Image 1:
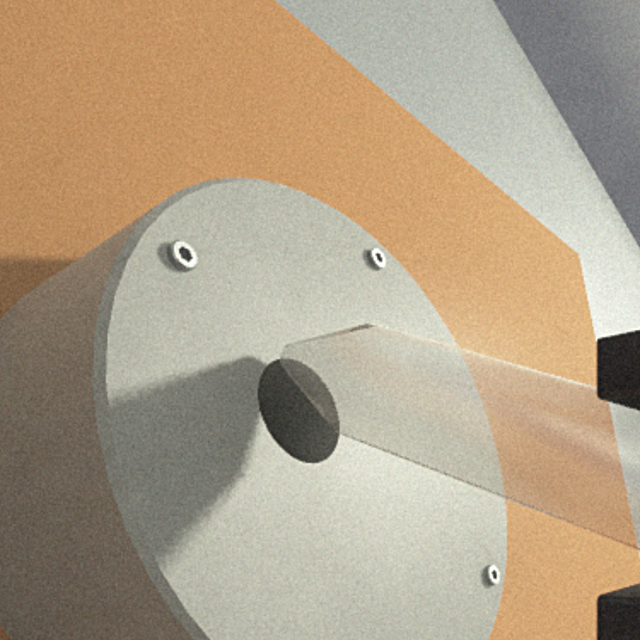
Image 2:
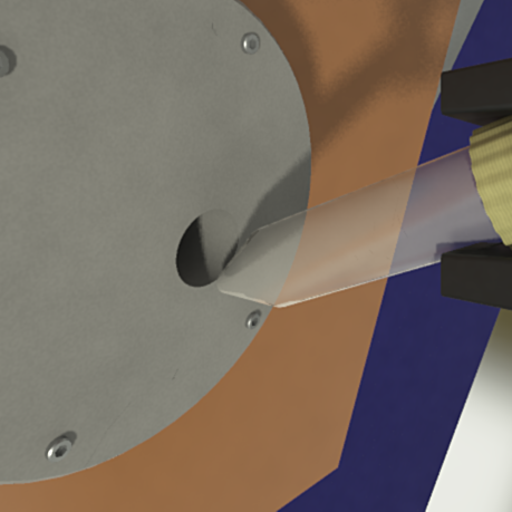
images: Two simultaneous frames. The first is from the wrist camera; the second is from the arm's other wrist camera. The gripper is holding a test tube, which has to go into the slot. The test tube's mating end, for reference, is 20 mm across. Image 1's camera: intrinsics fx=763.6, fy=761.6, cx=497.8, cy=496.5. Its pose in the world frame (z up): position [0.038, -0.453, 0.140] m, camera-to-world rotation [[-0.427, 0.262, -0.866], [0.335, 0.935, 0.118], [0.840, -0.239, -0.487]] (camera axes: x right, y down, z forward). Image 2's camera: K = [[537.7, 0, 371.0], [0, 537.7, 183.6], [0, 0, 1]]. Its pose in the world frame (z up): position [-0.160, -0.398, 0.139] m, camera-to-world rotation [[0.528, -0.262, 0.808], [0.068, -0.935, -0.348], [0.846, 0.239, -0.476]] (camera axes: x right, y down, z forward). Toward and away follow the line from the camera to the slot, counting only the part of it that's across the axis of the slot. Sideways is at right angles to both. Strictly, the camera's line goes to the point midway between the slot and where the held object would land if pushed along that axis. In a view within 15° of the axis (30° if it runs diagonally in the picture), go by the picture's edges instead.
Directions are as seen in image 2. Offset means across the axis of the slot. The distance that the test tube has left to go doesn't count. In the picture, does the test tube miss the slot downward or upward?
It misses downward in the picture.
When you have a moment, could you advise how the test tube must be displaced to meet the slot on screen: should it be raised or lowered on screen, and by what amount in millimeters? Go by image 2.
Raised, 6.6 mm
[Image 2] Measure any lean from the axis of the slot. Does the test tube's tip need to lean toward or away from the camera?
It needs to lean toward the camera.
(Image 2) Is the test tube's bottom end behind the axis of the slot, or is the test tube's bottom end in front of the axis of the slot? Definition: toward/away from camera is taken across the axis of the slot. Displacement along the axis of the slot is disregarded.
behind
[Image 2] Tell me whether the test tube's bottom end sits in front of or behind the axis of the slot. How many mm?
behind, 7.2 mm
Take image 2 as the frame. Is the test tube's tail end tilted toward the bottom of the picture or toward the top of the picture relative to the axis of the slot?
up
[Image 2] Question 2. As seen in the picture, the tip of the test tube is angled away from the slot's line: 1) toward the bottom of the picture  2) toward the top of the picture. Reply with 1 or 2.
1
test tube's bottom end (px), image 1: (290, 356)
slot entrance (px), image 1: (301, 410)
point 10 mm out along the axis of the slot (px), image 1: (340, 394)
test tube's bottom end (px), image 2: (223, 283)
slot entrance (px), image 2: (209, 248)
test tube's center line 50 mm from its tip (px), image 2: (383, 229)
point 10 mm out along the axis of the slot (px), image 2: (237, 260)
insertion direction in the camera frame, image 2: [-0.85, -0.24, 0.48]
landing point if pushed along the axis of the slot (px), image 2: (214, 279)
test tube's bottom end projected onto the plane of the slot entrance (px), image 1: (277, 362)
